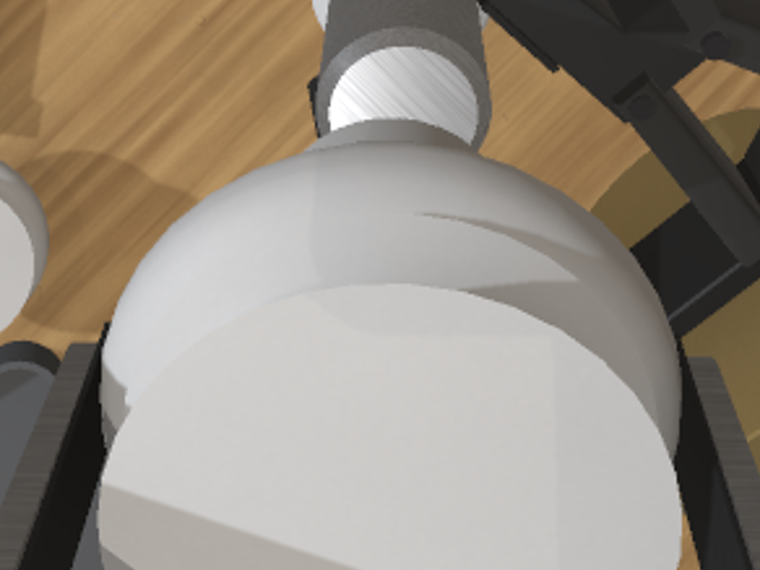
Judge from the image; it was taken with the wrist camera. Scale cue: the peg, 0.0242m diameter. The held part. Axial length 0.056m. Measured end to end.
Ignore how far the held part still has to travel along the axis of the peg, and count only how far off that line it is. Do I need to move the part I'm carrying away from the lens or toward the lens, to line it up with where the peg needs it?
I need to move it toward the lens.
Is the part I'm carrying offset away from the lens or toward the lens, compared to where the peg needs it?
It's offset away from the lens.
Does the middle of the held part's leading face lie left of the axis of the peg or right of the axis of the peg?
Left
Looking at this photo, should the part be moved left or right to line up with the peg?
It should be moved right.
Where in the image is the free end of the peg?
(403, 115)
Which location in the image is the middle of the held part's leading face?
(390, 224)
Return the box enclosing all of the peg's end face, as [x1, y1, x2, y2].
[330, 47, 477, 181]
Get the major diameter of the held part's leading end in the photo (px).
236 px
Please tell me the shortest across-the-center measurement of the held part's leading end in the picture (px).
208 px
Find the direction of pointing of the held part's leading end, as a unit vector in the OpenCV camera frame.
[0.02, -0.34, 0.94]
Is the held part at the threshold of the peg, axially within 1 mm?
No
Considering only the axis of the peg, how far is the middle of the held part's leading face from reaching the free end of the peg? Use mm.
21 mm
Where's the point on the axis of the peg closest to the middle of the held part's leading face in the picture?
(403, 188)
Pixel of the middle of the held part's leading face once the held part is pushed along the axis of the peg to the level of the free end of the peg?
(392, 147)
